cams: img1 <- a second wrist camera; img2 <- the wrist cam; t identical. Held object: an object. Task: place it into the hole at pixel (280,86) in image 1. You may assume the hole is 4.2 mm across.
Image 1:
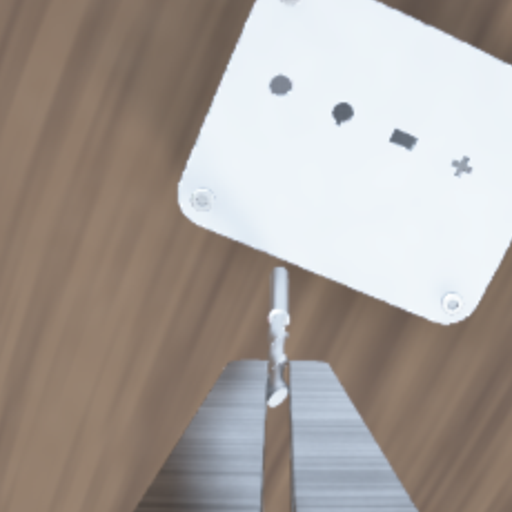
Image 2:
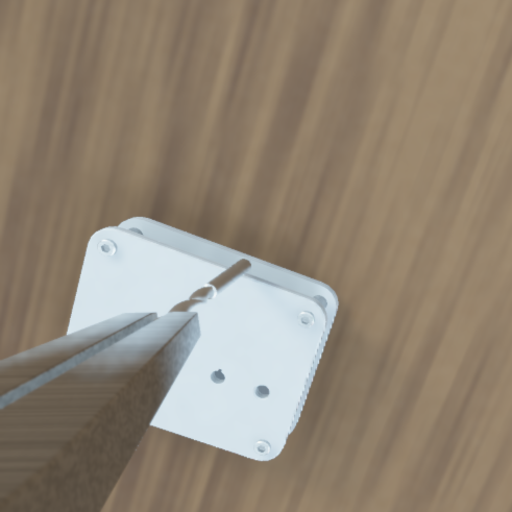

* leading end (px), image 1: [279, 275]
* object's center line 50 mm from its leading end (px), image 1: [278, 391]
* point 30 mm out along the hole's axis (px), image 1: [280, 108]
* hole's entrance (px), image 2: [261, 392]
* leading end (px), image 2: [244, 265]
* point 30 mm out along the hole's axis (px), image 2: [218, 450]
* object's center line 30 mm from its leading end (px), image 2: [195, 301]
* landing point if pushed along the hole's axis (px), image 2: [245, 264]
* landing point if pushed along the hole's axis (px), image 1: [279, 274]
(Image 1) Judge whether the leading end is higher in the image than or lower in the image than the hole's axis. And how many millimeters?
lower, 38.3 mm
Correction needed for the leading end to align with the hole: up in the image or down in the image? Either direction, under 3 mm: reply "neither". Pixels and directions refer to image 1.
up
